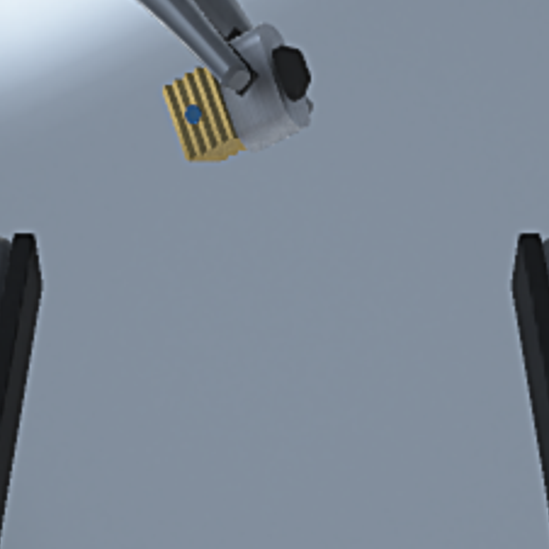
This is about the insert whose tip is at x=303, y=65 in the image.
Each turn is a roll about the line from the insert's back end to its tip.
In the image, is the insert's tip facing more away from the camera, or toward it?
Toward

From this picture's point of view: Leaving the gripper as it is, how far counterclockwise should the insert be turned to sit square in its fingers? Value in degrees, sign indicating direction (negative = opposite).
-19

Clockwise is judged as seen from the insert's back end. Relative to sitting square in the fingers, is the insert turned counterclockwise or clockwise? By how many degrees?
19° clockwise

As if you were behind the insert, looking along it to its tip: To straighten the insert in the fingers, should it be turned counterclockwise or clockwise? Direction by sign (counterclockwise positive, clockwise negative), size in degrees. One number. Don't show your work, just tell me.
19

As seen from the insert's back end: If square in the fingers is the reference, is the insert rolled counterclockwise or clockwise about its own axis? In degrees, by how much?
19° clockwise
